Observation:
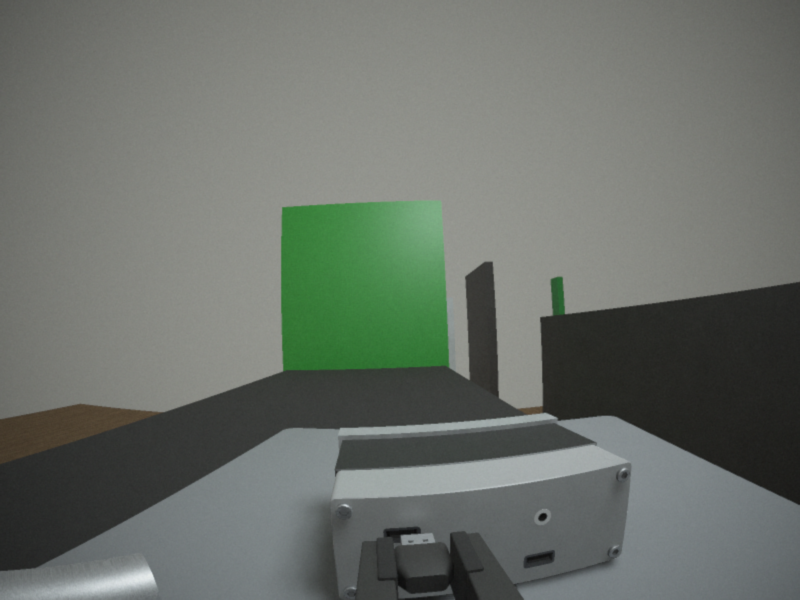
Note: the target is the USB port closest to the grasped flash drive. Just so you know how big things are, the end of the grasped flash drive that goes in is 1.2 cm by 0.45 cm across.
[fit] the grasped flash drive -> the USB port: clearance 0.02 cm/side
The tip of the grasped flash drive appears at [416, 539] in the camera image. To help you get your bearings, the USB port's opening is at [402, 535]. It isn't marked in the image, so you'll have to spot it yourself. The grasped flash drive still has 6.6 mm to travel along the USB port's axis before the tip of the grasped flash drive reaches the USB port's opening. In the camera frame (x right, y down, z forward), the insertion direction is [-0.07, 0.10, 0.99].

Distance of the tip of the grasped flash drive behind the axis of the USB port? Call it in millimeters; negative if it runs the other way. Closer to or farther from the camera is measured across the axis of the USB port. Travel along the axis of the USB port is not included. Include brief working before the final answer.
Tip at [416, 539], USB port at [402, 535]
Gap along the axis ≈ 6.6 mm
Pushed straight in, it lands at [414, 531]
Its miss has a component of 1.5 px toward the viewer
Scale that way ≈ 2.14 px/mm
Offset = 1.5 / 2.14 = 0.7 mm
=> -0.7

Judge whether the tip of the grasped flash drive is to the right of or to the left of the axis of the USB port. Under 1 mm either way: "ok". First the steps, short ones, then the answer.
Tip at [416, 539], USB port at [402, 535]
Gap along the axis ≈ 6.6 mm
Pushed straight in, it lands at [414, 531]
Its miss has a component of 13.1 px to the right
Scale that way ≈ 2.58 px/mm
Offset = 13.1 / 2.58 = 5.1 mm
=> Right
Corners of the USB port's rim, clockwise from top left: [386, 530], [417, 528], [418, 539], [386, 541]
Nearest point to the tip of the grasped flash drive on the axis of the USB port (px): [403, 543]
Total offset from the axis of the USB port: 5.1 mm
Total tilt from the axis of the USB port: 0°
